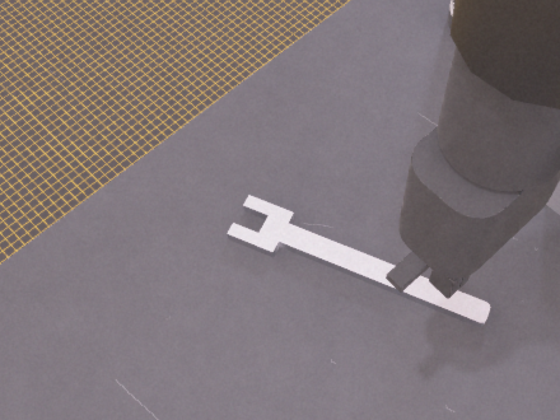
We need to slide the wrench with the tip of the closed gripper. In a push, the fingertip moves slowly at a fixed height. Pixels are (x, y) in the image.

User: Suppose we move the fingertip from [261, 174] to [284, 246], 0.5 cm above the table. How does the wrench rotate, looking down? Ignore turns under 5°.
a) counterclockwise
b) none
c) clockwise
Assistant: a
